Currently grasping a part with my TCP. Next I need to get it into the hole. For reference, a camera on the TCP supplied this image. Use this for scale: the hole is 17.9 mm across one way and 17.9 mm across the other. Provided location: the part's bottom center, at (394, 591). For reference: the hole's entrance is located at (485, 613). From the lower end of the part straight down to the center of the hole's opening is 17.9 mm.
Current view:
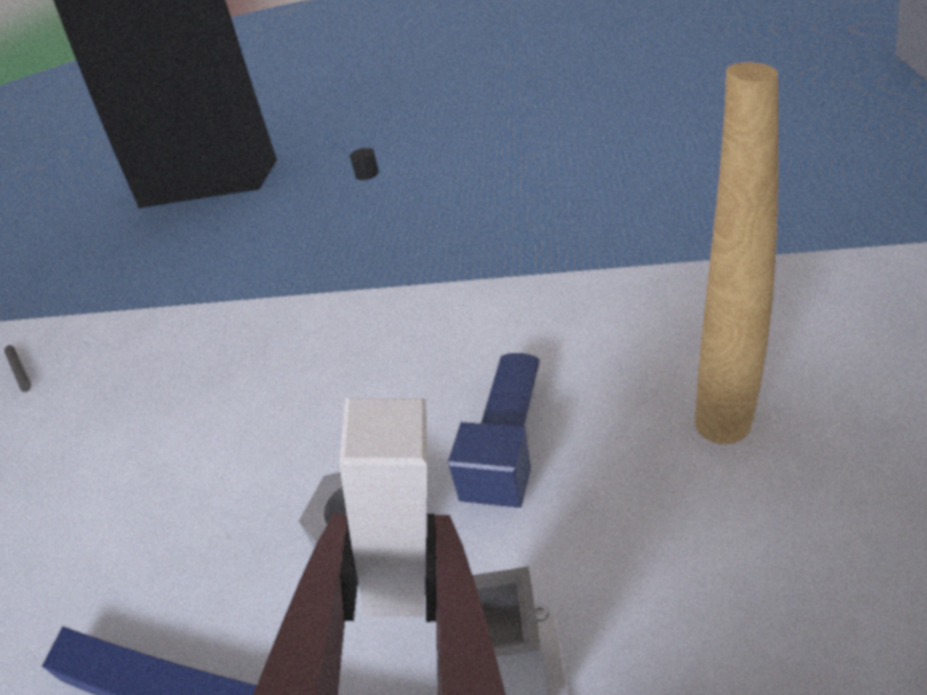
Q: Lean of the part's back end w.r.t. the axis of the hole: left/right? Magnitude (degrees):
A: 10 degrees right
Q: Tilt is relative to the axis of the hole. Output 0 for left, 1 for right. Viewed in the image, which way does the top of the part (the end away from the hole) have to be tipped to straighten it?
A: 0
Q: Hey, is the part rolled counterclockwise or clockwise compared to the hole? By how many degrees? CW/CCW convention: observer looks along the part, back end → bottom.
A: 2 degrees clockwise
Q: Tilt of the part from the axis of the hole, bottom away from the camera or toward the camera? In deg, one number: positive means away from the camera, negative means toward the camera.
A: 7
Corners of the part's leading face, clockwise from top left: (369, 568), (420, 569), (420, 615), (367, 614)
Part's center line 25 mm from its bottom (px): (391, 545)
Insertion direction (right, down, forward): [0.20, 0.78, 0.59]
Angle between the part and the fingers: 67 degrees
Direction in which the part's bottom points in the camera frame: [0.00, 0.75, 0.66]
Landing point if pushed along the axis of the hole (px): (409, 622)
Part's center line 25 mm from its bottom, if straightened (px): (369, 539)
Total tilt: 12 degrees
